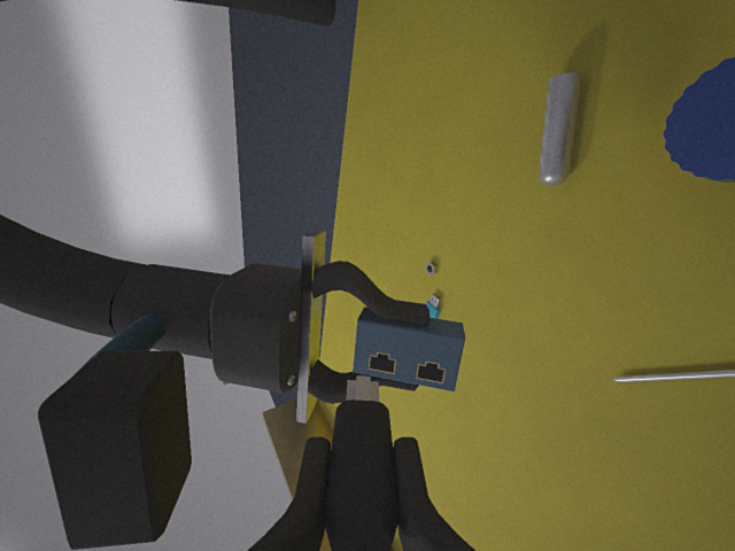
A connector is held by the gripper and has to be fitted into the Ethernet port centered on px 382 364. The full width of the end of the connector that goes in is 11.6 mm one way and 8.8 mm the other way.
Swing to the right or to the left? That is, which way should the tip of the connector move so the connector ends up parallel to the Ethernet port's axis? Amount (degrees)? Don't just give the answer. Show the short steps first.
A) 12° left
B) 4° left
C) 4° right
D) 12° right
Tip at [362, 387]
50 mm back along its center line: [361, 526]
If it were straight, that would be at [318, 517]
The difference has a component of 43.9 px to the right
At about 4.33 px/mm, that's 43.9 / 4.33 = 10.1 mm
Its back end leans asin(10.1 / 50) = 12° that way, so its tip points to the left
=> D
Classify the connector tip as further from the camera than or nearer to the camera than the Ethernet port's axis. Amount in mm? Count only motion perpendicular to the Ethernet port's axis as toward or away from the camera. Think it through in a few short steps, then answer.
Tip at [362, 387], Ethernet port at [382, 364]
Gap along the axis ≈ 35.6 mm
Pushed straight in, it lands at [377, 343]
Its miss has a component of 18.8 px nearer to the camera
Scale that way ≈ 1.79 px/mm
Offset = 18.8 / 1.79 = 10.5 mm
=> 10.5 mm nearer
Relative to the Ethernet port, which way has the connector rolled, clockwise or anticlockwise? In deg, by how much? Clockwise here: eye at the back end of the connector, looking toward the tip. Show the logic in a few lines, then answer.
Across its tip, its midline runs from [347, 387] to [377, 388]
Matched to the Ethernet port, that would run from [347, 386] to [377, 389]
So it's rolled about 1° anticlockwise
=> 1° anticlockwise
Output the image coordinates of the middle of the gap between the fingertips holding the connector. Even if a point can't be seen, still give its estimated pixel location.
[361, 454]
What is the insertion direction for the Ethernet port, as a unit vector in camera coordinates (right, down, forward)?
[0.19, -0.28, 0.94]
